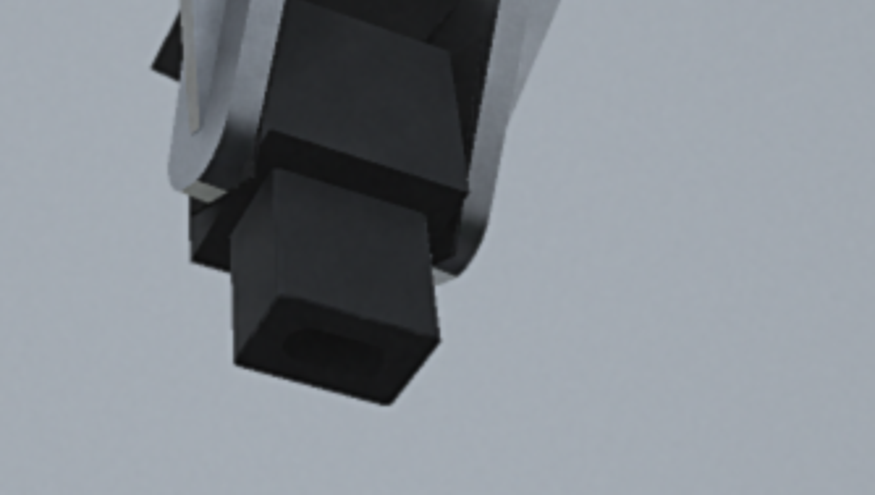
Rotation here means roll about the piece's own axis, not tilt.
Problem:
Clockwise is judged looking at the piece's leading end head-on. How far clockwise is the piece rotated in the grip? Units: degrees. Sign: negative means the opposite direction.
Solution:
-6
